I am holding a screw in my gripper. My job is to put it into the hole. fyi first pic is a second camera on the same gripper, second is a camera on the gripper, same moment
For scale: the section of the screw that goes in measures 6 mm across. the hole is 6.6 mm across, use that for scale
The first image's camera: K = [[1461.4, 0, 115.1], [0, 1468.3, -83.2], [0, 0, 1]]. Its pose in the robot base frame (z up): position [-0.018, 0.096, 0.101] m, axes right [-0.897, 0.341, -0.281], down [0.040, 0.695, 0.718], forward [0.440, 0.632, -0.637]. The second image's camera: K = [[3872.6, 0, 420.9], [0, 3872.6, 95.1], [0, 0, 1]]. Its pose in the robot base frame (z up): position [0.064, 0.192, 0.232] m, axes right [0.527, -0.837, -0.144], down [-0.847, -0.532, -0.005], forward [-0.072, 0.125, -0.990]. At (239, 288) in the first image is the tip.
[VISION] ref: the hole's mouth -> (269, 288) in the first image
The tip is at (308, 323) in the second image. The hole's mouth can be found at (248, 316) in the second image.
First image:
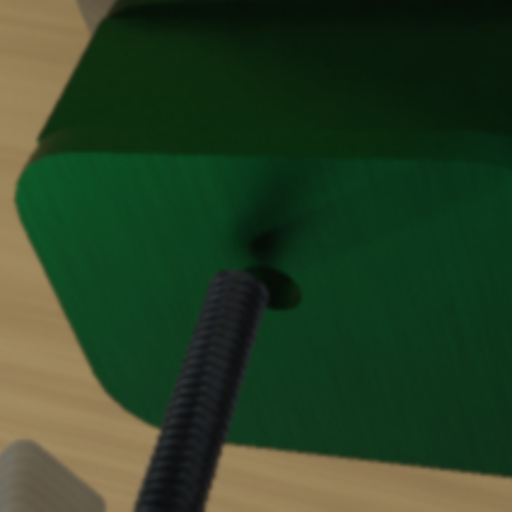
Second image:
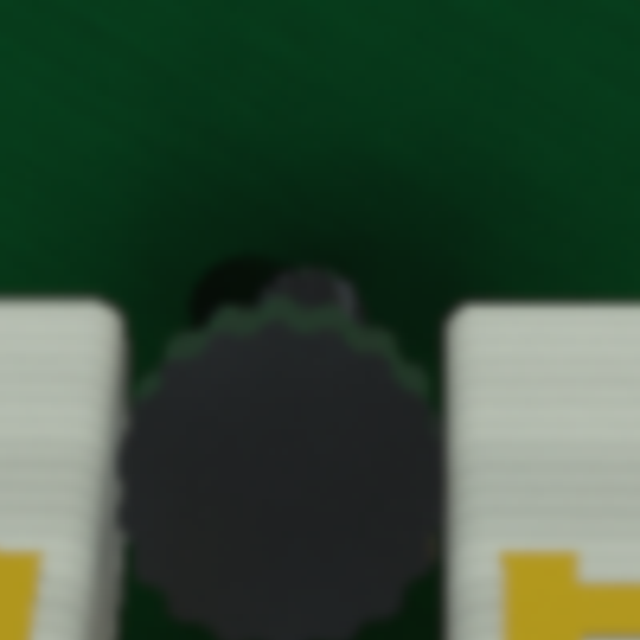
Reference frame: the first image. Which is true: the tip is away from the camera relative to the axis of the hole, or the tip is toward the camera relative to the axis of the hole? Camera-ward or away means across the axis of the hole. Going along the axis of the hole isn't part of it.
toward
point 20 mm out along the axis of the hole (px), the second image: (231, 374)
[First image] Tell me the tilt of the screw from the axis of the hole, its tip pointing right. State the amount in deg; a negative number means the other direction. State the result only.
-1
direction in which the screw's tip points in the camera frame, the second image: [0.00, -0.12, 0.99]
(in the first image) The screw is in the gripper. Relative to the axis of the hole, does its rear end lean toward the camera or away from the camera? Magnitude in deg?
toward, 2°
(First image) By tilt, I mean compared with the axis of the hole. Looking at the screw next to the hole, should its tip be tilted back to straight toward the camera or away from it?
Its tip should be tilted back toward the camera.
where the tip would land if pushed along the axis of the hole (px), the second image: (310, 316)
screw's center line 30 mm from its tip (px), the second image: (288, 444)
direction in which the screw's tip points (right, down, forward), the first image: [0.31, -0.57, 0.76]
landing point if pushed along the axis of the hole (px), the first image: (246, 268)
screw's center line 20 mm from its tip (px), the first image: (183, 463)
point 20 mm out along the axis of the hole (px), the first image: (211, 461)
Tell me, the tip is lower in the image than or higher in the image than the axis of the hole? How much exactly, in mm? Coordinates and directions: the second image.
0.0 mm
